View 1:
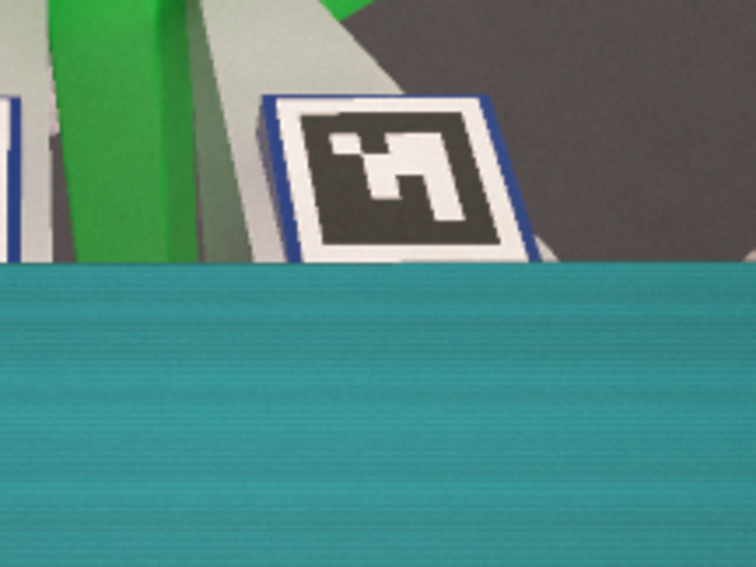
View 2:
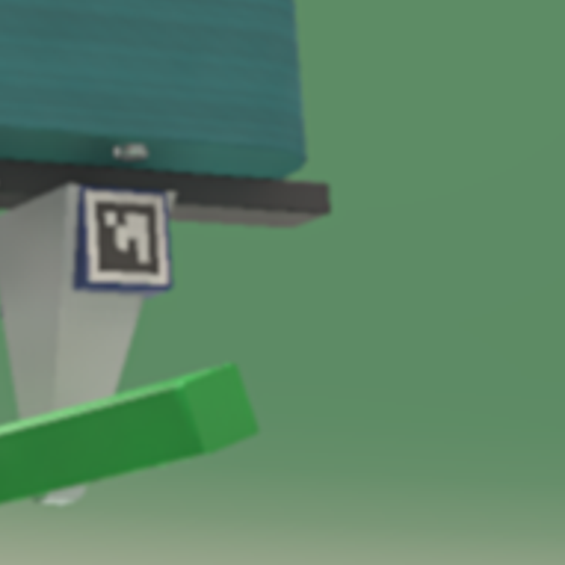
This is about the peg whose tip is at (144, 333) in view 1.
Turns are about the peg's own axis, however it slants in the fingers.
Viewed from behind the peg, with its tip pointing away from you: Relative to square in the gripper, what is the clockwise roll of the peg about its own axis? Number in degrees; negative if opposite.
19

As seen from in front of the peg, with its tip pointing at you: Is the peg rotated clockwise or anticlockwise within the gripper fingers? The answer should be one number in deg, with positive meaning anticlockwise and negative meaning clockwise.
19

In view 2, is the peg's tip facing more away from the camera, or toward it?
Toward
